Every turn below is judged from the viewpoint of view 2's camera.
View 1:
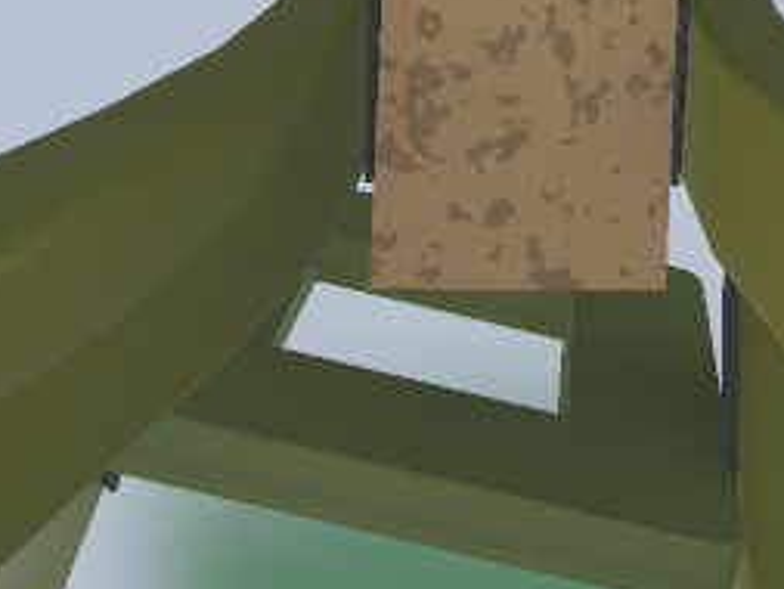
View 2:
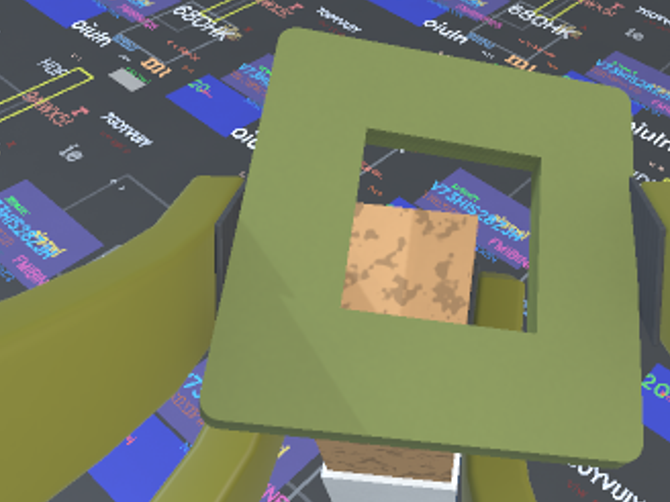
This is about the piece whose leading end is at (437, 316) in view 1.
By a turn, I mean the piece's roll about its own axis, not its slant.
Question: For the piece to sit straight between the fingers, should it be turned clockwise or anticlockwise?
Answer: Anticlockwise
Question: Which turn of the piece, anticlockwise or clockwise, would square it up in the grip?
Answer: Anticlockwise
